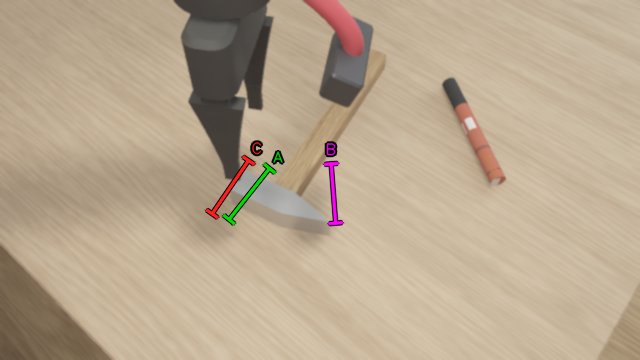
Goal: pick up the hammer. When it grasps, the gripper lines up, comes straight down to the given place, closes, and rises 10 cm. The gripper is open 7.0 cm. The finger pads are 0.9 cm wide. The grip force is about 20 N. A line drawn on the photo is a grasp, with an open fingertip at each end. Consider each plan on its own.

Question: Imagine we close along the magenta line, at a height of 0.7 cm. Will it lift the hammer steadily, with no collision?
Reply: No

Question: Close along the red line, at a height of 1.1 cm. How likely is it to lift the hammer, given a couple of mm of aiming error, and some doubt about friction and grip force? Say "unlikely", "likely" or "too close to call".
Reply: unlikely
